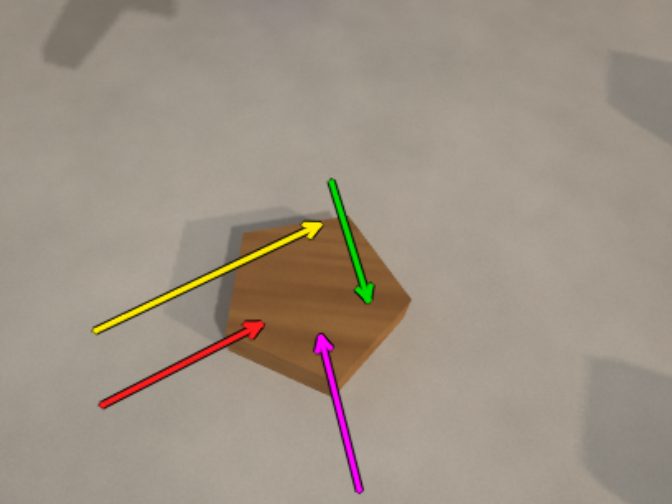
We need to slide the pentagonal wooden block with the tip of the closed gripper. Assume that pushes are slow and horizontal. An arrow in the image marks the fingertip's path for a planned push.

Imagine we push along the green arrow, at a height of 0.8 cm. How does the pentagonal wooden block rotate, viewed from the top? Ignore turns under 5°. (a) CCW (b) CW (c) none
b
